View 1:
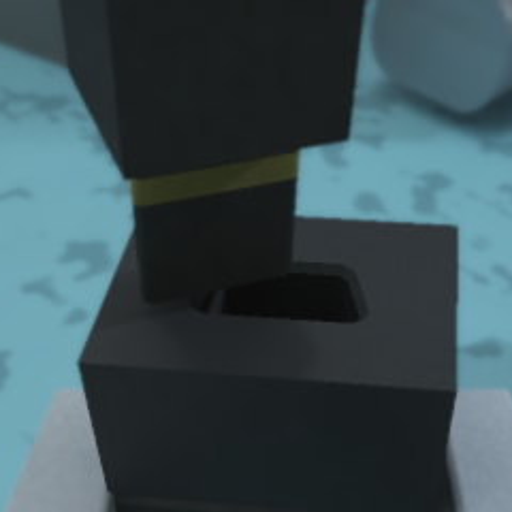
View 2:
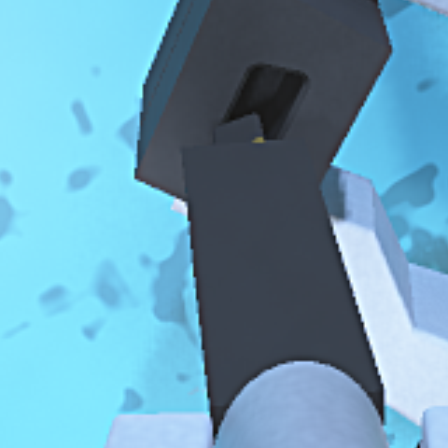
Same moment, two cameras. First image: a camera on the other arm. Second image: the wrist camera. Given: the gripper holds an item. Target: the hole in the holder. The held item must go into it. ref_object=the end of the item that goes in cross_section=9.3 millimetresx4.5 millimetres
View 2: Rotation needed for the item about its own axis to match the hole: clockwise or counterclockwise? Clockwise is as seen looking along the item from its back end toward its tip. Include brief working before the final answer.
Across its tip, its midline runs from x=215, y=166 to x=260, y=162
Matched to the hole, that would run from x=217, y=154 to x=258, y=173
So it's rolled about 29° counterclockwise
So: clockwise
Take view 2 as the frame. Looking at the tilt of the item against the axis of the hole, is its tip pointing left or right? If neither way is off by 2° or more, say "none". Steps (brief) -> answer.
Tip at x=238, y=164
30 mm back along its center line: x=270, y=322
If it were straight, that would be at x=244, y=337
The difference has a component of 26.0 px right
At about 13.32 px/mm, that's 26.0 / 13.32 = 2.0 mm
Its back end leans asin(2.0 / 30) = 4° that way, so its tip points left
So: left
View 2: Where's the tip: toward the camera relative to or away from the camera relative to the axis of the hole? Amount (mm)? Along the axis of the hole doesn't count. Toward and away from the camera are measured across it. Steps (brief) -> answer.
View 2: tip at x=238, y=164, hole at x=259, y=116
View 1: tip at x=208, y=268, hole at x=282, y=288
Let g be the gap along the axis, d the offset away from view 2's camera, and s the offset to the right in view 2
s ≈ -2.2 mm
In view 2 it looks 3.9 mm out along the axis: 0.38 g + 0.93 d + 0.02 s = 3.9
In view 1 it looks 1.2 mm out along the axis: 0.82 g - 0.21 d - 0.54 s = 1.2
Solving: g = 1.0 mm, d = 3.8 mm
So: away, 3.8 mm
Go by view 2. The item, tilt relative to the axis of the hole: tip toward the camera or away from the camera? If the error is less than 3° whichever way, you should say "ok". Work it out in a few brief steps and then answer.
If it were straight, the item would be seen about 24° from end-on
It's seen about 22° from end-on
Its back end leans 24 - 22 = 2° toward the camera, so its tip points away from the camera
So: ok
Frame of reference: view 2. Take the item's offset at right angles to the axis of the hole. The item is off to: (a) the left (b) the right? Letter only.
a
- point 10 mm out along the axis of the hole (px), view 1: x=280, y=124
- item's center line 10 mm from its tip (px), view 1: x=205, y=104
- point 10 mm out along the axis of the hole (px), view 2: x=262, y=164
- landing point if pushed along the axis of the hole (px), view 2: x=237, y=159
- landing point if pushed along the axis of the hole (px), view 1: x=209, y=283
